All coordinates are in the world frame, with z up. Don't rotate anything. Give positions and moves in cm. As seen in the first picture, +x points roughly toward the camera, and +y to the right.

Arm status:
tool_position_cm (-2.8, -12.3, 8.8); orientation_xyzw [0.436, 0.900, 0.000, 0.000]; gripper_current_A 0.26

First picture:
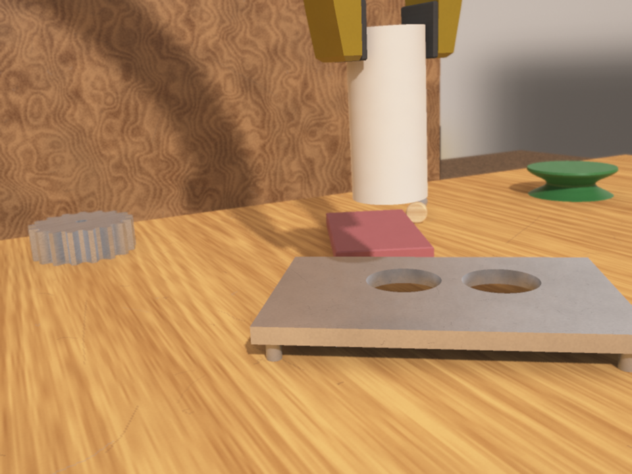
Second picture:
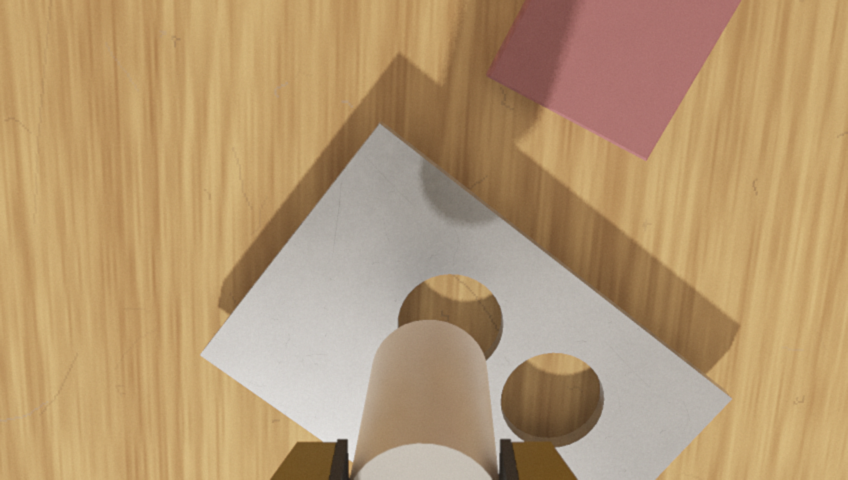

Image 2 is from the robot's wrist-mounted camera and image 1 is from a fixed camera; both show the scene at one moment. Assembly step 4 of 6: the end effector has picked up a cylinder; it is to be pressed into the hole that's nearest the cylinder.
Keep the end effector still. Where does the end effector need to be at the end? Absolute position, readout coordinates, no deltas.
(-2.8, -12.3, 8.8)
